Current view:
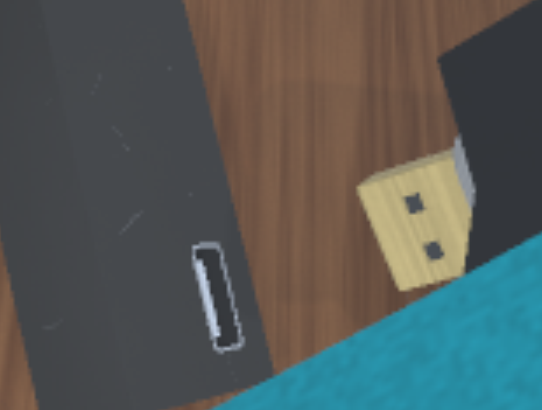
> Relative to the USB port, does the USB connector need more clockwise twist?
Yes.
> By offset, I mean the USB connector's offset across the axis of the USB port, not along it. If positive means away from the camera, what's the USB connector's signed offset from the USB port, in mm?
-9.7 mm
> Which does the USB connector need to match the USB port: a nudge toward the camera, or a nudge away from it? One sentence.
It needs a nudge away from the camera.
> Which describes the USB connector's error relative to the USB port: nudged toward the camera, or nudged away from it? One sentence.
It's nudged toward the camera.
